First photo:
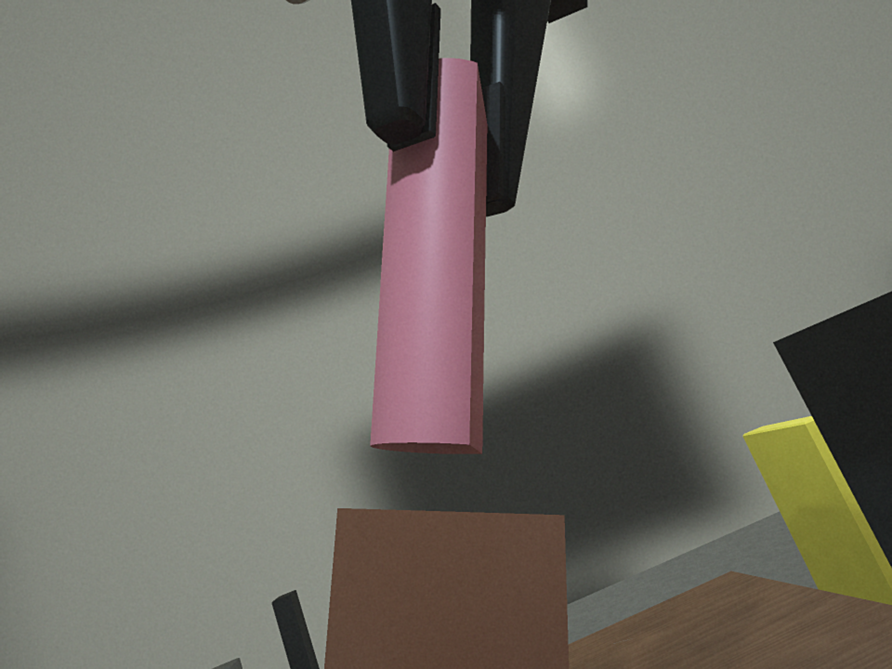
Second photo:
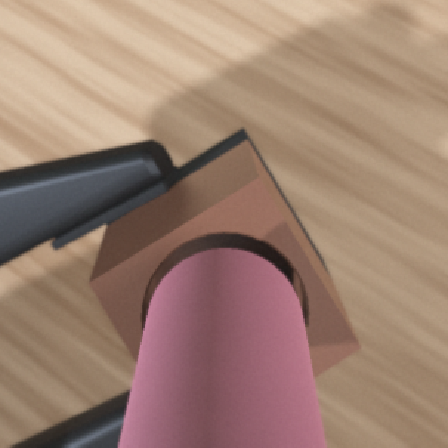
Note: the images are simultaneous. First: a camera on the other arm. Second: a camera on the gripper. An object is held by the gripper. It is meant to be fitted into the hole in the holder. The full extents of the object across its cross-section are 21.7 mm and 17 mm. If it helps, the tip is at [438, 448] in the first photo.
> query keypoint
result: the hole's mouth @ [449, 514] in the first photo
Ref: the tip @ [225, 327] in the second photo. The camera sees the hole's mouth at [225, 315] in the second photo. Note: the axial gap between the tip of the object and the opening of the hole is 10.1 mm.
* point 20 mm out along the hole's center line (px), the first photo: [453, 387]
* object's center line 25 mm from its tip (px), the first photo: [443, 300]
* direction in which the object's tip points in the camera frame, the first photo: [-0.03, 0.96, -0.26]
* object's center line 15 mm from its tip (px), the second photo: [224, 378]
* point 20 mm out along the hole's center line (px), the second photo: [231, 375]
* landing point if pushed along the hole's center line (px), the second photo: [222, 300]
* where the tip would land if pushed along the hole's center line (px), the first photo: [435, 514]
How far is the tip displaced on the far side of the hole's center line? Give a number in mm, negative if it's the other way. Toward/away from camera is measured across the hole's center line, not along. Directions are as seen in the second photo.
-2.3
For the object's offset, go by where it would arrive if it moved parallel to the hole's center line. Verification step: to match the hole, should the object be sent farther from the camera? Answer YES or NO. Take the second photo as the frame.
YES
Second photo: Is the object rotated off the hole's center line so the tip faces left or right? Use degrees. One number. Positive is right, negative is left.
2.6
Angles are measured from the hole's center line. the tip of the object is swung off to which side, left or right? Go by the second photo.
right
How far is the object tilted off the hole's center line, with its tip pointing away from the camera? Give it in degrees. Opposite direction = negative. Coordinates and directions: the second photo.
-1.3
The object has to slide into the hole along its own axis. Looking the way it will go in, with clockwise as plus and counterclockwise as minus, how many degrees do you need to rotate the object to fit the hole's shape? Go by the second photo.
-9.5°
